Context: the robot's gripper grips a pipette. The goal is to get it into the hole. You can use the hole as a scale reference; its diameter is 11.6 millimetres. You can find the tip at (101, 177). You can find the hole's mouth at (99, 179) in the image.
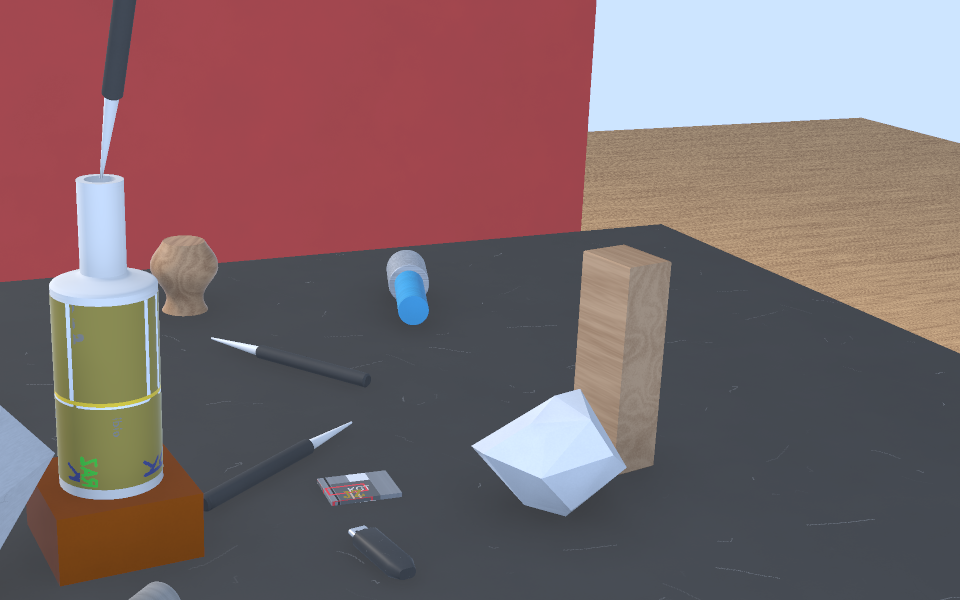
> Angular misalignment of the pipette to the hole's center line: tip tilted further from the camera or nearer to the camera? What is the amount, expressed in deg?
further, 20°
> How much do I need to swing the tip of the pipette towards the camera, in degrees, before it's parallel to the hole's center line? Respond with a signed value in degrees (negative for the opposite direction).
20
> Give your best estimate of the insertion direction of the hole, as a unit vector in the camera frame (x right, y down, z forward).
[-0.04, 0.95, 0.30]
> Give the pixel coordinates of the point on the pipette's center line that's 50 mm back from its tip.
(117, 58)
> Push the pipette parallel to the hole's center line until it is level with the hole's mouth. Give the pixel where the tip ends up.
(101, 178)
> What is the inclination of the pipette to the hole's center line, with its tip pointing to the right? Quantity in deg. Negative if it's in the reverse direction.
-8
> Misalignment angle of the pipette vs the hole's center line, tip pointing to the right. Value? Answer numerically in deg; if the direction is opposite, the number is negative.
-8
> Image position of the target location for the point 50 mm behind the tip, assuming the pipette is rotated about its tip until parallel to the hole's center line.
(95, 41)
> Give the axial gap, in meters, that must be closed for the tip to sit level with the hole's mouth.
0.0003 m
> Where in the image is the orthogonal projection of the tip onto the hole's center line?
(99, 178)
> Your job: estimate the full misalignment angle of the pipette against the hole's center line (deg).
22°
